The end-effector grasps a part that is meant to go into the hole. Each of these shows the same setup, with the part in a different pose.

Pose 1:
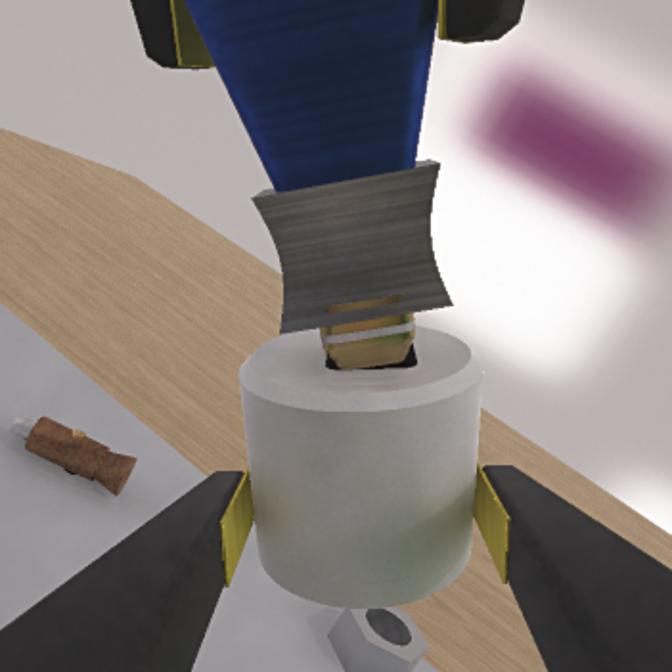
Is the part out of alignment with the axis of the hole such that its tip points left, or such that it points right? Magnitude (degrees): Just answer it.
Right, 7.4°
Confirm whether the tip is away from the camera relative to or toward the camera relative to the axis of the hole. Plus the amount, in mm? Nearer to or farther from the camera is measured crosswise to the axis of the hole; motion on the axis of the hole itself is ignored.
Toward, 4.0 mm
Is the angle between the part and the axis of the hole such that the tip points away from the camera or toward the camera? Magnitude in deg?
Toward, 1.0°
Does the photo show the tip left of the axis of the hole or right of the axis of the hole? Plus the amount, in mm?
Right, 0.2 mm
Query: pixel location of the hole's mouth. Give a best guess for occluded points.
(370, 354)
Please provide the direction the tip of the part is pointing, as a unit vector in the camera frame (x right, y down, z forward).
[0.17, 0.89, 0.43]

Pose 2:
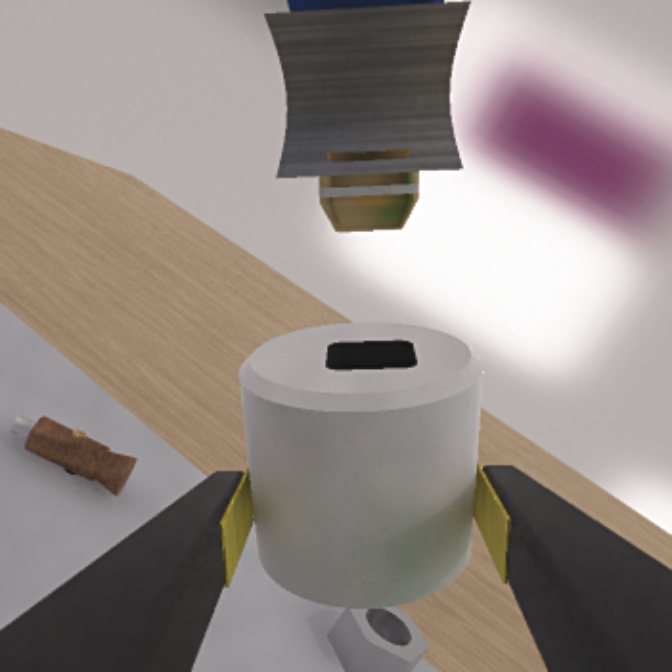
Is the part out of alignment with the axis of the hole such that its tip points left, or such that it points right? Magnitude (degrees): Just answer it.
0.0°
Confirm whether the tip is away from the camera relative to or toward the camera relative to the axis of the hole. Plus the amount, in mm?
Toward, 0.1 mm
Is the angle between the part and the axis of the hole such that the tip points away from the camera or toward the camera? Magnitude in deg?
0.0°
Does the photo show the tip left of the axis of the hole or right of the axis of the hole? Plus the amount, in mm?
0.0 mm
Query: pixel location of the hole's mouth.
(370, 354)
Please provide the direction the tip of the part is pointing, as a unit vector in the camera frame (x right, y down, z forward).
[0.05, 0.89, 0.46]

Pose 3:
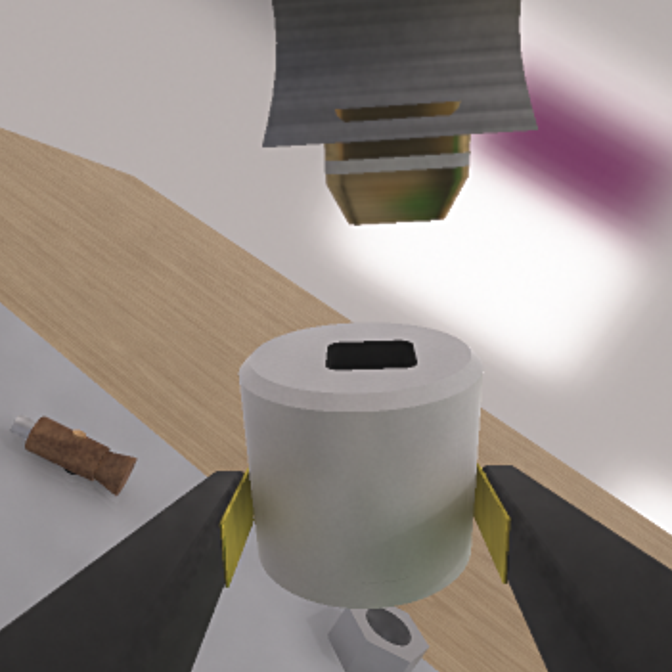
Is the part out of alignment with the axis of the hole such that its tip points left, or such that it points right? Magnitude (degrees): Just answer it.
Right, 0.8°
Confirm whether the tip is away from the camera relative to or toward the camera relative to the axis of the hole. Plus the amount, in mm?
Toward, 32.0 mm
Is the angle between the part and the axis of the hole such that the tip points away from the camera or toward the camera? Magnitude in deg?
0.0°
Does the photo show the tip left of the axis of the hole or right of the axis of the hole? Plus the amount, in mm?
Right, 3.6 mm
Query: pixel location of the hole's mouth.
(370, 354)
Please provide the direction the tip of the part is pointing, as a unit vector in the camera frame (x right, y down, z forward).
[0.06, 0.89, 0.46]

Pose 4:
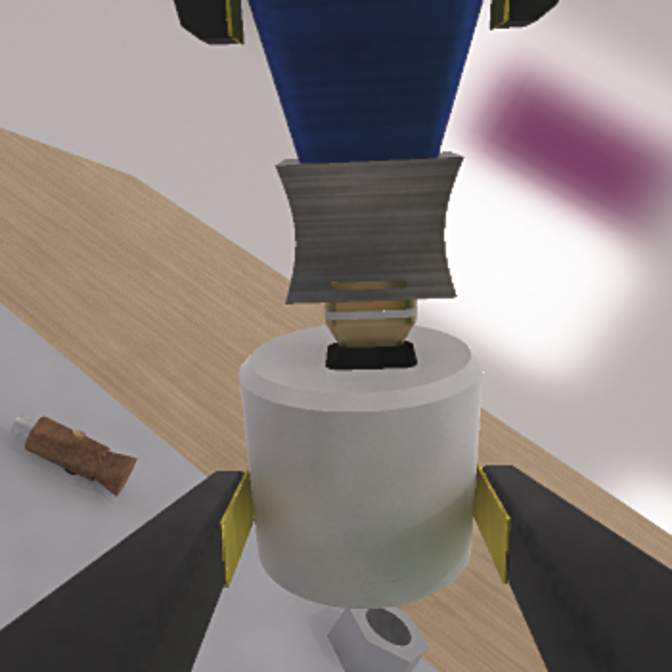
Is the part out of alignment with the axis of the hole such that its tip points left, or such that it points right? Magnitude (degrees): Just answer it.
0.0°
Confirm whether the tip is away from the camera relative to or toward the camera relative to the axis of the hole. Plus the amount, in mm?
0.0 mm
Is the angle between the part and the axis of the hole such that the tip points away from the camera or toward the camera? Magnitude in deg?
0.0°
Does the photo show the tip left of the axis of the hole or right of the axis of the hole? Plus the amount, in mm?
0.0 mm
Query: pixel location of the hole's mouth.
(370, 354)
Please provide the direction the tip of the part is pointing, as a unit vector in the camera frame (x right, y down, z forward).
[0.05, 0.89, 0.46]

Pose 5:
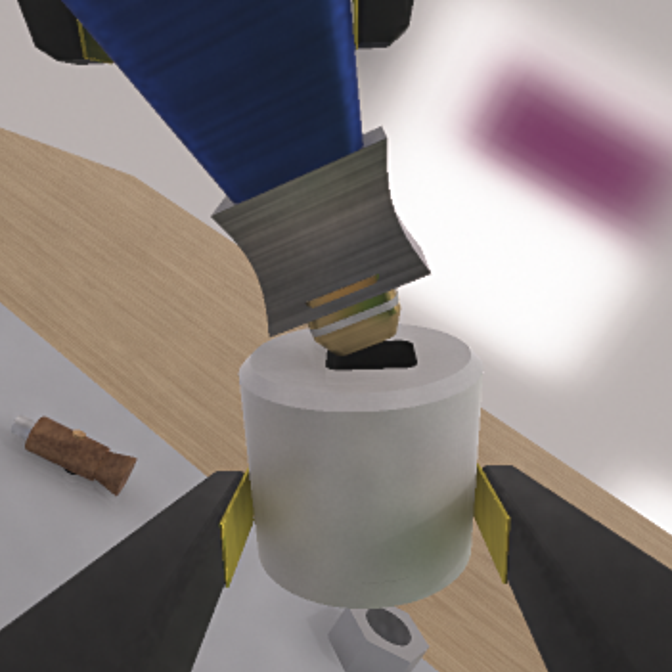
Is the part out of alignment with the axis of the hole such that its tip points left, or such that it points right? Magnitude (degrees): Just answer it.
Right, 19.6°
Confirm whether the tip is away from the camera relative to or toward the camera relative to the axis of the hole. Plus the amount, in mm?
Toward, 1.4 mm
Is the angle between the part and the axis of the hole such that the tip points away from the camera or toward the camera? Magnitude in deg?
Away, 5.1°
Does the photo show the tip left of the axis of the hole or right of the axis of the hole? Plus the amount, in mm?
Left, 0.8 mm
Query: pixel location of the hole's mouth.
(370, 354)
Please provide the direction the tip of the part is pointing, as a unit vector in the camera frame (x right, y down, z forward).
[0.38, 0.79, 0.48]
